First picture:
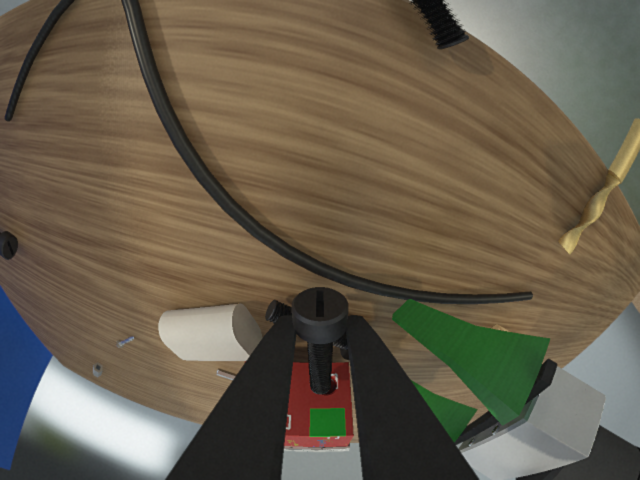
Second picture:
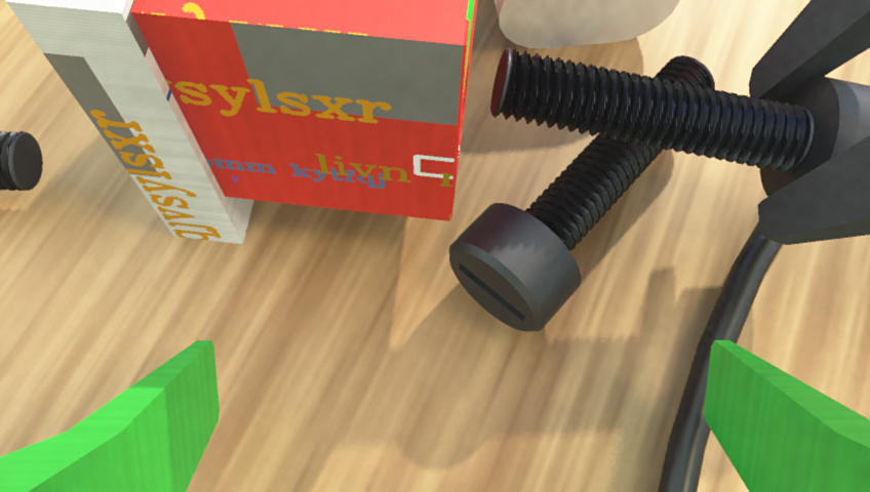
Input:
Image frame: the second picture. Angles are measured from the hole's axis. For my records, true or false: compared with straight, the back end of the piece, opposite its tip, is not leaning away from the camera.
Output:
False

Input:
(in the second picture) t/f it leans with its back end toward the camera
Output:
false

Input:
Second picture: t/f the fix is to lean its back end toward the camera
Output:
true

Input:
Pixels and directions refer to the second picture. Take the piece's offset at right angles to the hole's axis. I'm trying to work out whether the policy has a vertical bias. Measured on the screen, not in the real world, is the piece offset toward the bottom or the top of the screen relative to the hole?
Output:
Top

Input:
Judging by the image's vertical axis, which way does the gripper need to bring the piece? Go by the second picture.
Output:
Down

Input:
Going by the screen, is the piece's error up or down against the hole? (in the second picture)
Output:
The error is up on the screen.

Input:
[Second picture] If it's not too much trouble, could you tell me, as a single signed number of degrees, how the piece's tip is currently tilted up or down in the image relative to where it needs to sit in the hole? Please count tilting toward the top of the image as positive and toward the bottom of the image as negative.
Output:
+5°
